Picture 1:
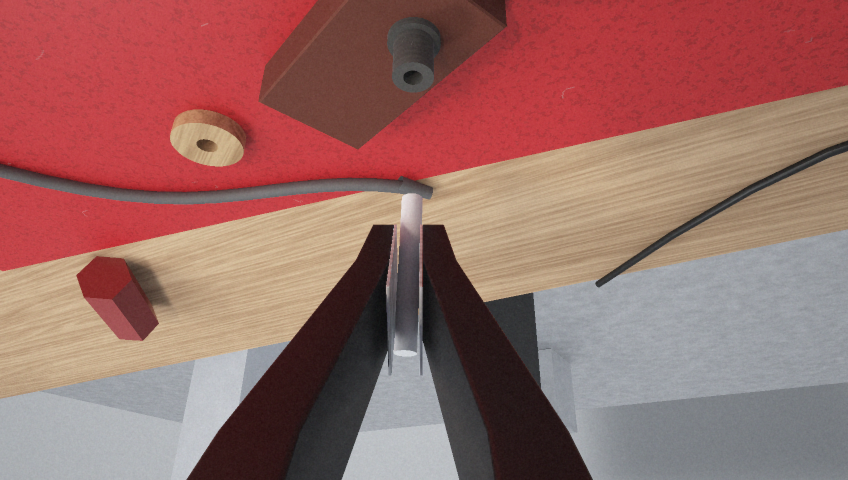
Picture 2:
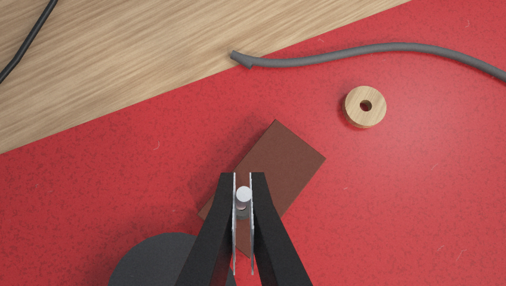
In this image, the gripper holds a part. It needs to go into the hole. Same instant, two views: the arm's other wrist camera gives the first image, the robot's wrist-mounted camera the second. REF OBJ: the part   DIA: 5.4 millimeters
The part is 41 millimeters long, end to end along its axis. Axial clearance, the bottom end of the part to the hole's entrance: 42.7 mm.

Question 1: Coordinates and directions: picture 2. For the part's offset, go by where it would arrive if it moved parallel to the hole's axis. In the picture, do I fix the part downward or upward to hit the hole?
Fix it upward in the picture.

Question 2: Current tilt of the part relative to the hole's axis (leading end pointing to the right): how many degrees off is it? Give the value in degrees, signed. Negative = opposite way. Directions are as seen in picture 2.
-1

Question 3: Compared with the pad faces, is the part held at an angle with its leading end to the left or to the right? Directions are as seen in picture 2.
Left

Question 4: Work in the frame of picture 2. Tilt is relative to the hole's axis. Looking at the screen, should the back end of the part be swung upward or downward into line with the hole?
downward

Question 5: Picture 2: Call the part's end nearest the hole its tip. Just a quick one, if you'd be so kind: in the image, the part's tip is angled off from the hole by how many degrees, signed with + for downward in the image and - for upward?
+2°

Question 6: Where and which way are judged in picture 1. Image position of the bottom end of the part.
(412, 198)

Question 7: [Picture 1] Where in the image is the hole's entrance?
(413, 77)

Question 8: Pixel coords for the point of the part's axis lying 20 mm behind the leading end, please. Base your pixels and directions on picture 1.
(409, 269)

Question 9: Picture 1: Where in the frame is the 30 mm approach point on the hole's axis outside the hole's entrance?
(410, 160)

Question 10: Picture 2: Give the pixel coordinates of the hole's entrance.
(241, 205)

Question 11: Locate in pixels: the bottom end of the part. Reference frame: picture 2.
(240, 203)

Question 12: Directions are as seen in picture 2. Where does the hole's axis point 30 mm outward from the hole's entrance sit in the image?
(242, 203)

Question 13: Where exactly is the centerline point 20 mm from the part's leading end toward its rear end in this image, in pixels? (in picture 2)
(242, 199)

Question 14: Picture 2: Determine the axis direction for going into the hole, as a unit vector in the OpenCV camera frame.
[-0.04, 0.21, 0.98]

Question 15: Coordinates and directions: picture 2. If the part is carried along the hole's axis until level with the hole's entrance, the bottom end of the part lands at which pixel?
(240, 206)

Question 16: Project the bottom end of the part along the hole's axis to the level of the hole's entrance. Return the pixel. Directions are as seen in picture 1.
(415, 75)
